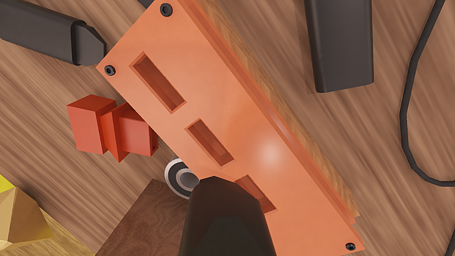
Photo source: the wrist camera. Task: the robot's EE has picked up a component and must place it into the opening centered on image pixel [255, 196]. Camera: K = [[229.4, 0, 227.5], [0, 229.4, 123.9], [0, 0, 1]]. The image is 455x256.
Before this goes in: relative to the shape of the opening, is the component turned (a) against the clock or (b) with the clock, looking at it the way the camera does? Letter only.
a
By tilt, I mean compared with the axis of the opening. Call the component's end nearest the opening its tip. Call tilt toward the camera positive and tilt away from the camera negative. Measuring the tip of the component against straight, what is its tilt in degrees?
-13°
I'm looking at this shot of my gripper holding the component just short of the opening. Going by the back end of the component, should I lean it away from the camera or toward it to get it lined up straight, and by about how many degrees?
Away from the camera, 13°
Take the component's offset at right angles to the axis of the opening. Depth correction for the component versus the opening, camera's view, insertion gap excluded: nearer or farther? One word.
farther
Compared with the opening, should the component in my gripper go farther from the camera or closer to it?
It should go farther from the camera.
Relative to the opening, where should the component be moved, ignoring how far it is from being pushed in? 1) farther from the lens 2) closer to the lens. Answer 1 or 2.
1
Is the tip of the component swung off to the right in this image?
No.
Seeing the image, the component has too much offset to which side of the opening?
The left
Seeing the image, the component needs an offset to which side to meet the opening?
The right
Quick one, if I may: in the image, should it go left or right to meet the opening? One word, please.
right
